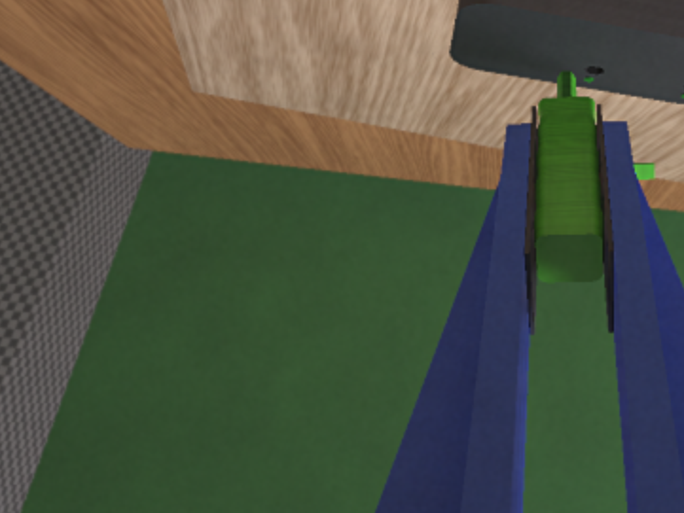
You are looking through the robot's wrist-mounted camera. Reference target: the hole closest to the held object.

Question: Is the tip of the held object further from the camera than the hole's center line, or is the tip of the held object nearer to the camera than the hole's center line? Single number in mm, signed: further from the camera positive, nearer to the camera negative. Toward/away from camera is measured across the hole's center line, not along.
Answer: 1.1
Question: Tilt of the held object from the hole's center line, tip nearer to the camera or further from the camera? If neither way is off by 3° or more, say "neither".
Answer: further
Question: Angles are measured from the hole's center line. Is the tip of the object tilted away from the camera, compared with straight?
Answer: Yes
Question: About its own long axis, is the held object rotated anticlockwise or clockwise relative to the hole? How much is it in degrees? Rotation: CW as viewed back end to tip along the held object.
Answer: Can't tell exactly from this view: somewhere between 23° clockwise and 23° anticlockwise. I'd look again from closer, or from another side.
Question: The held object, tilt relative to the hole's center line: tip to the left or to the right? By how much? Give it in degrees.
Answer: 4° left
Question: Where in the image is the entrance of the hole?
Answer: (594, 70)
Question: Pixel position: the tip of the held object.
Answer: (566, 77)
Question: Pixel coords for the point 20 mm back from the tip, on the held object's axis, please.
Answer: (567, 137)
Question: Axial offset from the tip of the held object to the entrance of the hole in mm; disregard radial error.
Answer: 1.8 mm
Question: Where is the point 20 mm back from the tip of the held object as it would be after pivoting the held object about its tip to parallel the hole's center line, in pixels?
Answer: (557, 172)
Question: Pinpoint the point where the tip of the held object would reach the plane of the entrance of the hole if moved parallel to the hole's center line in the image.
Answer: (567, 69)
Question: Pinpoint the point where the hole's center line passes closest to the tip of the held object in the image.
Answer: (593, 78)
